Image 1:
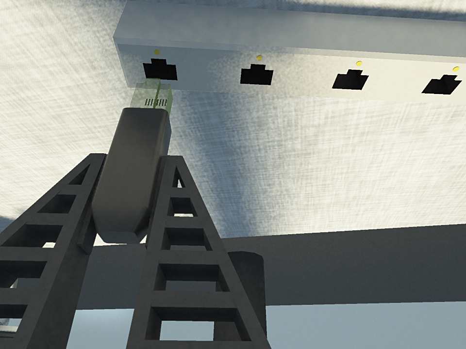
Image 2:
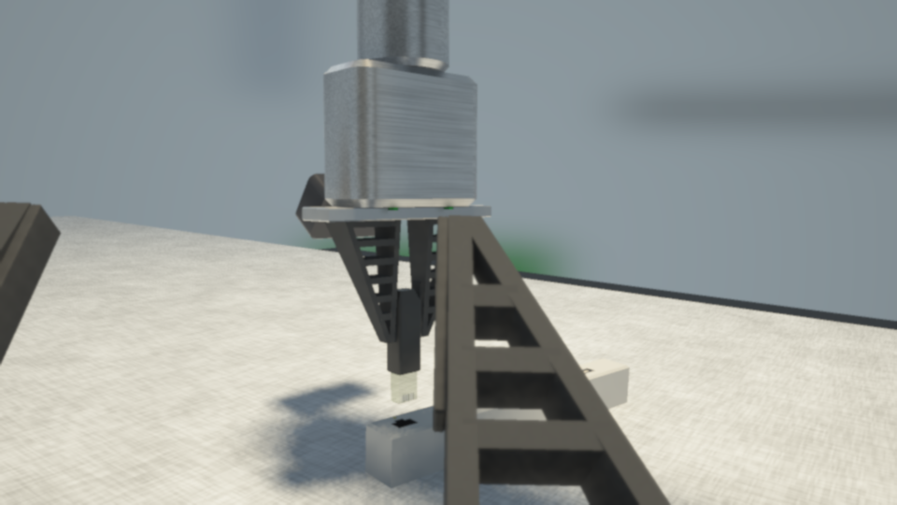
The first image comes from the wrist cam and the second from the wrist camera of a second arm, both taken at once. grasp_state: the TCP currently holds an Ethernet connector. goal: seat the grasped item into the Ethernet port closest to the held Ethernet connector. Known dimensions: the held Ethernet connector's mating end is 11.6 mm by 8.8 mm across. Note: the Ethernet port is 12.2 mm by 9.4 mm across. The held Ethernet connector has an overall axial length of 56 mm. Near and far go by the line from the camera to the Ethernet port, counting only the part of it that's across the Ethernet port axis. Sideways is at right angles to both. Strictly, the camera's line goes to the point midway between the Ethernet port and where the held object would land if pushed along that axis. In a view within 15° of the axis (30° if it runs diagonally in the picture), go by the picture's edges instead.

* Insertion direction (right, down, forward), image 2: [-0.03, 0.99, 0.13]
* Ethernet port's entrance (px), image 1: (160, 71)
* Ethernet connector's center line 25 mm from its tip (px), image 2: (403, 351)
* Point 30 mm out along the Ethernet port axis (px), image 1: (147, 131)
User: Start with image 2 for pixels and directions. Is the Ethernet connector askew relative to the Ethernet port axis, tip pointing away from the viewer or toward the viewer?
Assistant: Toward
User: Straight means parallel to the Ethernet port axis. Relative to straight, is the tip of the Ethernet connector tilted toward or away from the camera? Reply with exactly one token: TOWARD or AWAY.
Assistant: TOWARD
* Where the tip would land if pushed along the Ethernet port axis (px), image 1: (160, 69)
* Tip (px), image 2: (404, 400)
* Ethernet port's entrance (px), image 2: (404, 423)
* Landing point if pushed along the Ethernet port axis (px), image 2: (403, 422)
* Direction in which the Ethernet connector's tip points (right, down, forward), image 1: [0.01, -0.81, 0.59]
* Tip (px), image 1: (155, 90)
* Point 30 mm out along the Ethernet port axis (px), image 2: (406, 365)
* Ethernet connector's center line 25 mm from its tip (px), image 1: (142, 143)
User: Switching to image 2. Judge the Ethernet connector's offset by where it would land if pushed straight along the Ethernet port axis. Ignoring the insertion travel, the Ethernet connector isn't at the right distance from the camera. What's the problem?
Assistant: It's too far from the camera.
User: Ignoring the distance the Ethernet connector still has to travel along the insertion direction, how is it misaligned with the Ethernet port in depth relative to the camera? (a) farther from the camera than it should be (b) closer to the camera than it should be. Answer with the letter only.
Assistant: a
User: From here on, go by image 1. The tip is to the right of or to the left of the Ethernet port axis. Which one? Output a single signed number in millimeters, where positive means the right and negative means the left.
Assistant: -0.3
